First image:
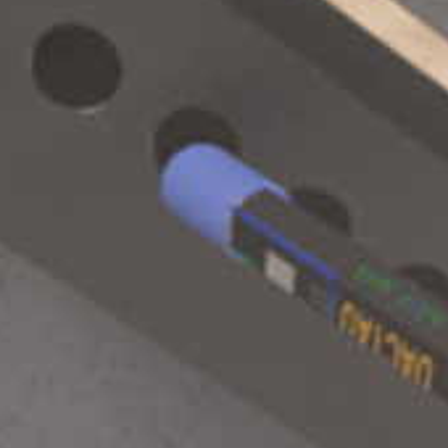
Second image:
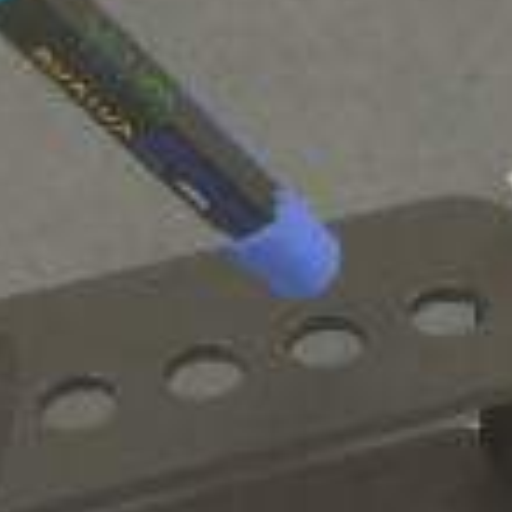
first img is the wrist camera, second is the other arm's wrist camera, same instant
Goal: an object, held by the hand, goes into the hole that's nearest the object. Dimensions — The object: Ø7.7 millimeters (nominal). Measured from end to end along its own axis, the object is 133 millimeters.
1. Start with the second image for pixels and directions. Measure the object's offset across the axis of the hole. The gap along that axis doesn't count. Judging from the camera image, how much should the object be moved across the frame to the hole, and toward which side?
0.8 mm toward the right
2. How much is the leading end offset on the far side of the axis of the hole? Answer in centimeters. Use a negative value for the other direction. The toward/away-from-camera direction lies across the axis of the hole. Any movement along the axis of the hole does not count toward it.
-0.02
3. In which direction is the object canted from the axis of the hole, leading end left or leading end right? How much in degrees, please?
23.8° right
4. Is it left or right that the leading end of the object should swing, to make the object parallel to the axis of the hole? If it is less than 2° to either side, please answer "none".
left
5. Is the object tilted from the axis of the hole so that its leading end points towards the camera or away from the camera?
away
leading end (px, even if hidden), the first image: [195, 180]
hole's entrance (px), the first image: [195, 150]
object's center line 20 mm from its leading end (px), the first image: [298, 250]
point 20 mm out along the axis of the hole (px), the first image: [177, 204]
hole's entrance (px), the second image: [326, 338]
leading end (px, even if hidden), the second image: [310, 267]
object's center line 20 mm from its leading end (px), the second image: [212, 174]
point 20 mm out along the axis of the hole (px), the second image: [310, 181]
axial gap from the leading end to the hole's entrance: 0.96 cm
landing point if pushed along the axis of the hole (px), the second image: [318, 340]
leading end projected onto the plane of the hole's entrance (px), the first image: [203, 155]
